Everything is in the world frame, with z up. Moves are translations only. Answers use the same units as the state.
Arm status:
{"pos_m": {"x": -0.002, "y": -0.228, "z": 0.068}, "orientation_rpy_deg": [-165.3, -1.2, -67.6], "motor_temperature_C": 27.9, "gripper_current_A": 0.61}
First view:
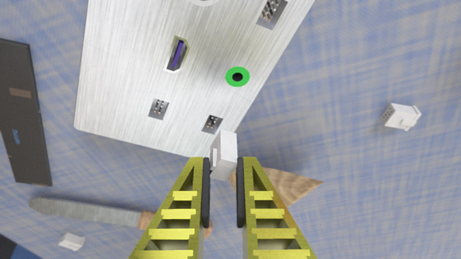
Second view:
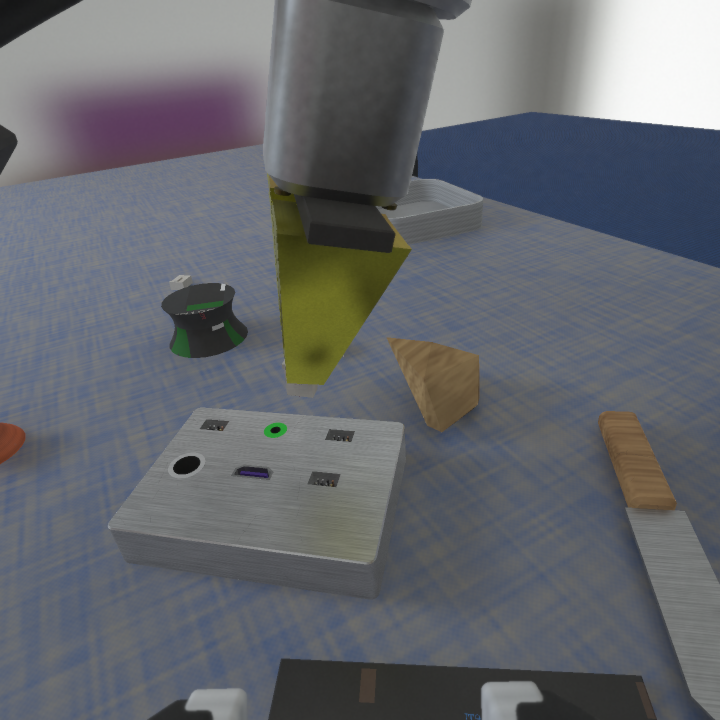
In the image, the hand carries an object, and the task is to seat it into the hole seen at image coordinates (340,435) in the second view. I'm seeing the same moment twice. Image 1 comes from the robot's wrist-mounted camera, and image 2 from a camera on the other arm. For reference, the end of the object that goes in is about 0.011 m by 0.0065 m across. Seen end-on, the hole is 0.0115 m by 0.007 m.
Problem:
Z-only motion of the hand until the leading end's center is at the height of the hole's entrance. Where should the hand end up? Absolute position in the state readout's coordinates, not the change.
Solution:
{"x": -0.002, "y": -0.228, "z": 0.046}
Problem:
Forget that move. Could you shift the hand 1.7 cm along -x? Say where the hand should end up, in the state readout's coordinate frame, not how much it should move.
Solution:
{"x": -0.019, "y": -0.228, "z": 0.068}
